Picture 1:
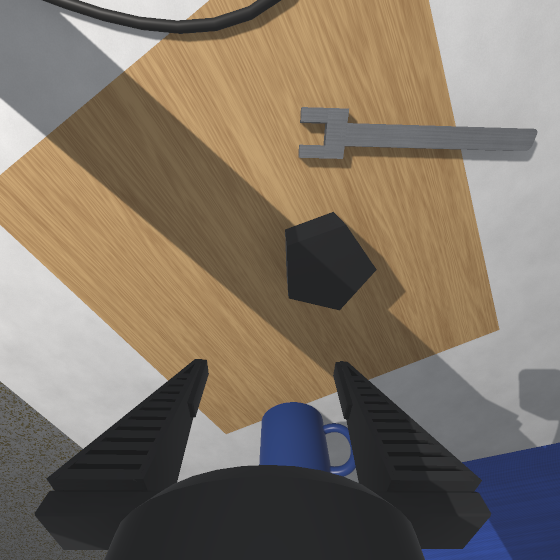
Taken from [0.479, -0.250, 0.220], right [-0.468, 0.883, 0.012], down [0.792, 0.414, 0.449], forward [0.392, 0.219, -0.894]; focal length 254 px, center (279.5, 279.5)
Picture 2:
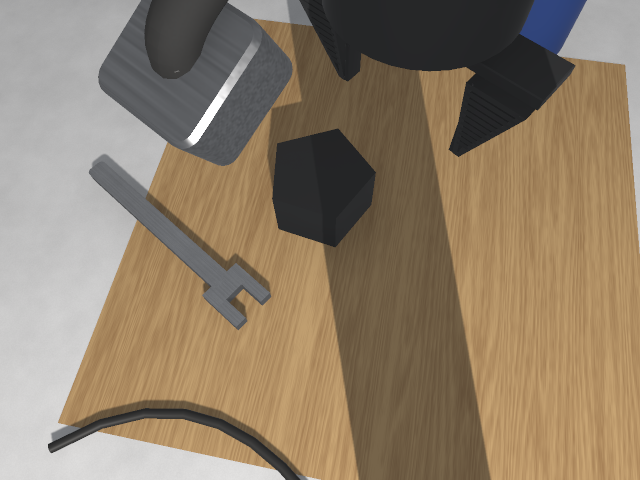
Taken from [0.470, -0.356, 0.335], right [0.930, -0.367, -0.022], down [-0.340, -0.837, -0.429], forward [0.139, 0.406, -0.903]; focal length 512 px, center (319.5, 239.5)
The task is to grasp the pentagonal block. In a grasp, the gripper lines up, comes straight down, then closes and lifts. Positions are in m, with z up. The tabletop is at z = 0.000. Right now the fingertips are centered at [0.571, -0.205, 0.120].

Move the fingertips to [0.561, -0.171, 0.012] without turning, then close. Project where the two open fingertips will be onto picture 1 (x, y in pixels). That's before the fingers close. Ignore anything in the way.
[275, 284] and [347, 285]

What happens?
It's held firmly, and lifts cleanly.

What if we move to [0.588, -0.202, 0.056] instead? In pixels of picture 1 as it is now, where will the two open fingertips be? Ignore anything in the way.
[223, 320] and [309, 322]

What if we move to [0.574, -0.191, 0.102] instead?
[234, 354] and [344, 356]

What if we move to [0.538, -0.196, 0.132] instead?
[248, 344] and [397, 347]

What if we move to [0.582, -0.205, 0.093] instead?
[212, 346] and [316, 348]

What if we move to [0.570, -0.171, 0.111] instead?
[266, 373] and [378, 375]

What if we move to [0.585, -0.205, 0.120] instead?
[198, 383] and [320, 385]

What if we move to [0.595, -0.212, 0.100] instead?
[191, 363] and [297, 365]

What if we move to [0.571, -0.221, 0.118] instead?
[178, 353] and [307, 355]
